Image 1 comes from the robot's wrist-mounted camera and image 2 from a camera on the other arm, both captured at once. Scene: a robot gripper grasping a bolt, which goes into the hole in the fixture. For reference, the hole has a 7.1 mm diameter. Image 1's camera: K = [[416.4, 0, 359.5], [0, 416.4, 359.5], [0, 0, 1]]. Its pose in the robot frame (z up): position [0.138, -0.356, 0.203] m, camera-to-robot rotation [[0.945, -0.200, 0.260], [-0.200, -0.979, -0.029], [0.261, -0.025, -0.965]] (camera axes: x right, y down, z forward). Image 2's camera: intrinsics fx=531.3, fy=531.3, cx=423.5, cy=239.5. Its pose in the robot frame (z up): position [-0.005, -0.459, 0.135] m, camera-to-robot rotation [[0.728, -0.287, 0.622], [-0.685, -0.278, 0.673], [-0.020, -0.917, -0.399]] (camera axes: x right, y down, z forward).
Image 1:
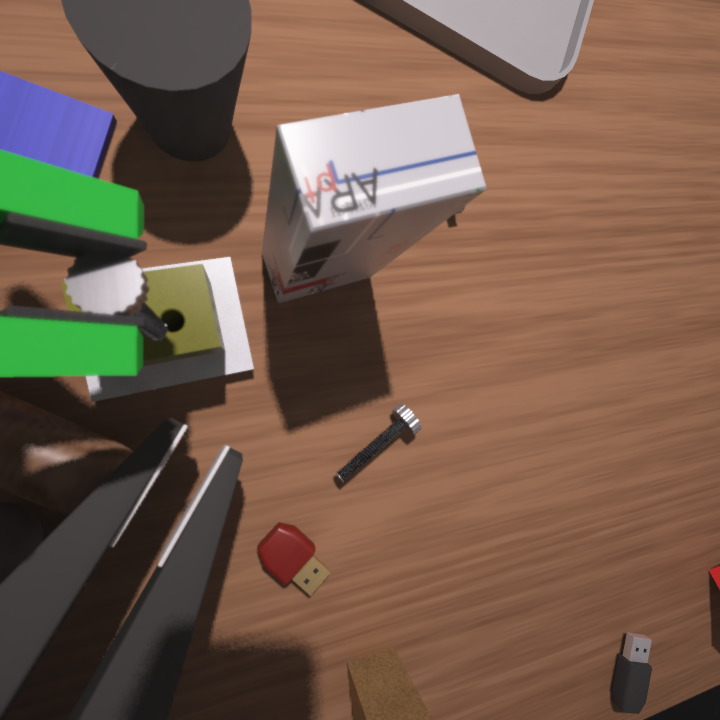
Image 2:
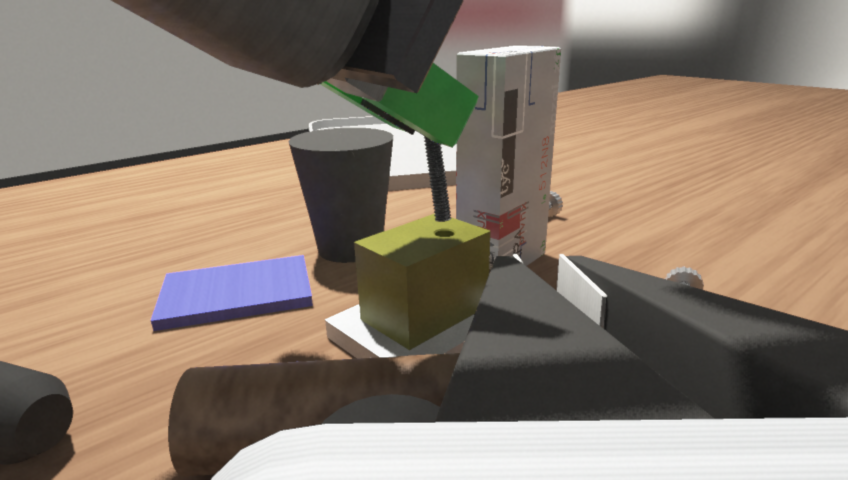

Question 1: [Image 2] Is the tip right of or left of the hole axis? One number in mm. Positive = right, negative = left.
-0.4

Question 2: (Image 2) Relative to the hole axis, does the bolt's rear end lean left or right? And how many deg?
left, 7.2 deg

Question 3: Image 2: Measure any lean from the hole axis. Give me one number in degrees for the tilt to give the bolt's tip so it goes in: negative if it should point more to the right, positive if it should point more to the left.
+7.2°

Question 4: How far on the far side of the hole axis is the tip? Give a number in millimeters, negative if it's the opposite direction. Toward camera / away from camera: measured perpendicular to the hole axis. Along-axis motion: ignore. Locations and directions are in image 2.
-4.8

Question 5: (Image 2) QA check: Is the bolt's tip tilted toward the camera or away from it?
The tip is tilted 5.8° toward the camera.

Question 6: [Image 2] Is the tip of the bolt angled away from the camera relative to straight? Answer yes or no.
no
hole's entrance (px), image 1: (172, 321)
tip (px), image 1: (157, 330)
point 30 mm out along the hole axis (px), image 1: (150, 306)
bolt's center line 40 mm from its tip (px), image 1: (106, 282)
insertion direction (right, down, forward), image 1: [-0.26, 0.02, 0.97]
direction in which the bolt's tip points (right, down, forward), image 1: [-0.21, 0.18, 0.96]
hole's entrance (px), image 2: (444, 232)
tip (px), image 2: (443, 219)
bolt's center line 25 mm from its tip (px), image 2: (433, 147)
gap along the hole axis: 6.8 mm
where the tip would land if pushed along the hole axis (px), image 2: (443, 238)
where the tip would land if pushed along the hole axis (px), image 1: (161, 332)

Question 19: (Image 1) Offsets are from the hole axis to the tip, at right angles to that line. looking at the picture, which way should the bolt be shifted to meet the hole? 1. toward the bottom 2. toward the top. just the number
2

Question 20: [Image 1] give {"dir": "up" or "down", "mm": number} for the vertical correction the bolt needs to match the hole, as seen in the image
{"dir": "up", "mm": 3.7}
